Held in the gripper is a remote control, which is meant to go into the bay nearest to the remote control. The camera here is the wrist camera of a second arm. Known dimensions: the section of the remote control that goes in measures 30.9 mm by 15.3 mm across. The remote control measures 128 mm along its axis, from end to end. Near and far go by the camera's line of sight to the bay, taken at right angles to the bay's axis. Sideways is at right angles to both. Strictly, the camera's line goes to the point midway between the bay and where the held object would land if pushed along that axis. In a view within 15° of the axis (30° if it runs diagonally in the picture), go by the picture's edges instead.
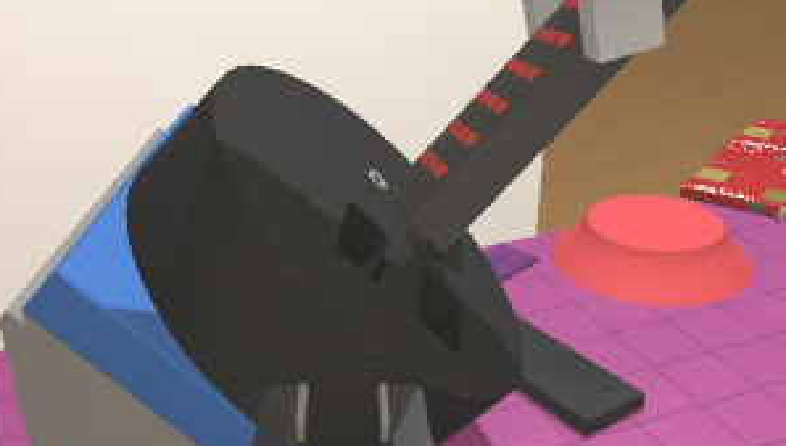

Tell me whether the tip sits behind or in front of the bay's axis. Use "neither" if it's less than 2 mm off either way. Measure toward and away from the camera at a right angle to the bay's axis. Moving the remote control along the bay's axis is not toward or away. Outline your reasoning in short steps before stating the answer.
Tip at [411, 224], bay at [364, 241]
Gap along the axis ≈ 17.0 mm
Pushed straight in, it lands at [371, 259]
Its miss has a component of 6.8 px toward the viewer
Scale that way ≈ 1.29 px/mm
Offset = 6.8 / 1.29 = 5.3 mm
Answer: in front

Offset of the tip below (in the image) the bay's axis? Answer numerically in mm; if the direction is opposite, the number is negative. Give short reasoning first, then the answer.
Tip at [411, 224], bay at [364, 241]
Gap along the axis ≈ 17.0 mm
Pushed straight in, it lands at [371, 259]
Its miss has a component of 18.9 px toward the bottom of the picture
Scale that way ≈ 3.29 px/mm
Offset = 18.9 / 3.29 = 5.7 mm
Answer: 5.7

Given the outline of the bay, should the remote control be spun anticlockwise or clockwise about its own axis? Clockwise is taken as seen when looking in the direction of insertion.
clockwise

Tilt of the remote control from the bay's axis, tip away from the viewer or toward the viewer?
toward

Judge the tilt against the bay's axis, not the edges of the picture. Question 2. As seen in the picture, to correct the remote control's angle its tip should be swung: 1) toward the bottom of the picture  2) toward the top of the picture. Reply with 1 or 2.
2

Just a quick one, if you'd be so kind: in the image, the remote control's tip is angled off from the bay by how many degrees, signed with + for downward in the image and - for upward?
+5°

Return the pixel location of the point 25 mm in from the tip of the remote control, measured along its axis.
[470, 161]

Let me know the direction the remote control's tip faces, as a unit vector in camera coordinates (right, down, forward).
[-0.68, 0.72, 0.15]

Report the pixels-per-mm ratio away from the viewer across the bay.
1.3

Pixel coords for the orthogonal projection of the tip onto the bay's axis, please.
[402, 205]

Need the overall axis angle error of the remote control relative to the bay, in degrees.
17
